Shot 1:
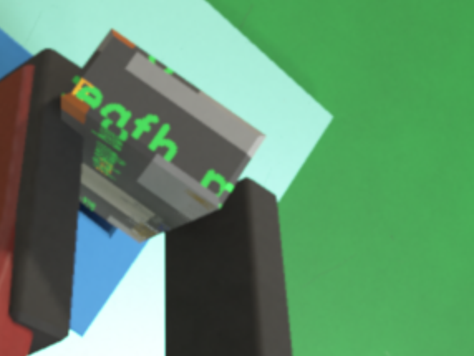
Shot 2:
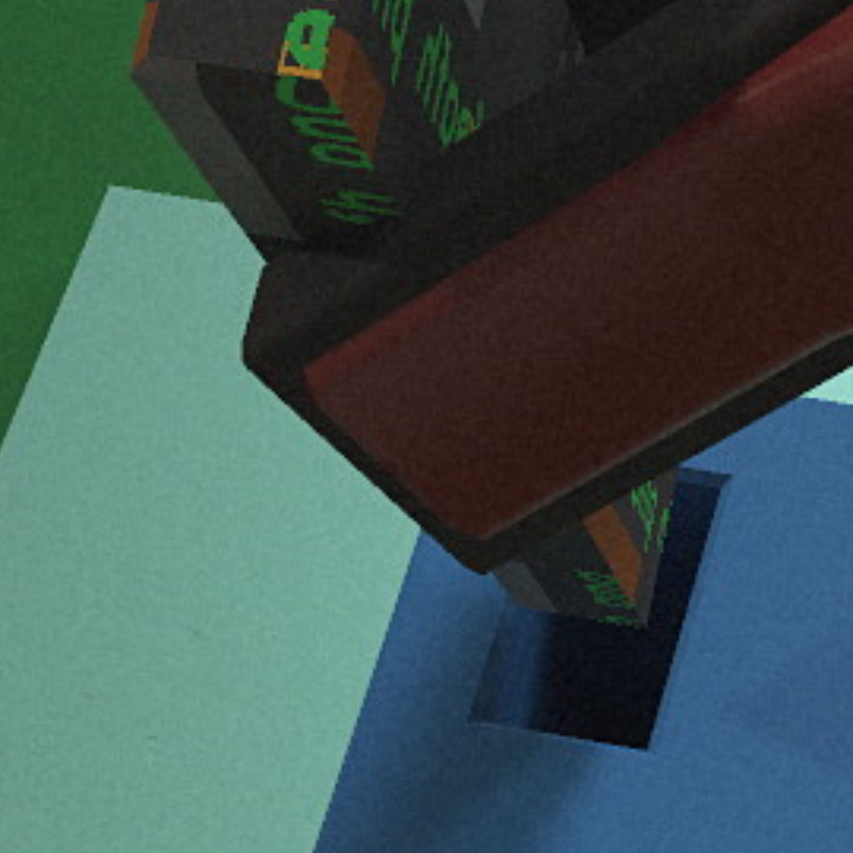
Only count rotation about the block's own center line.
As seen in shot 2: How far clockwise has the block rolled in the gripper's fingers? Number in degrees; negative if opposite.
+10
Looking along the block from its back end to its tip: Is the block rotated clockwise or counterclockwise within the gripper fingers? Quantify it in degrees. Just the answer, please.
10° clockwise
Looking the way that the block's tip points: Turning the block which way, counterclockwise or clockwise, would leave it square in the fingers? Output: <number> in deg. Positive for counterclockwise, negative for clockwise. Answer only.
+10
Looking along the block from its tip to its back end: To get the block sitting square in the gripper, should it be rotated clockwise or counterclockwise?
Clockwise
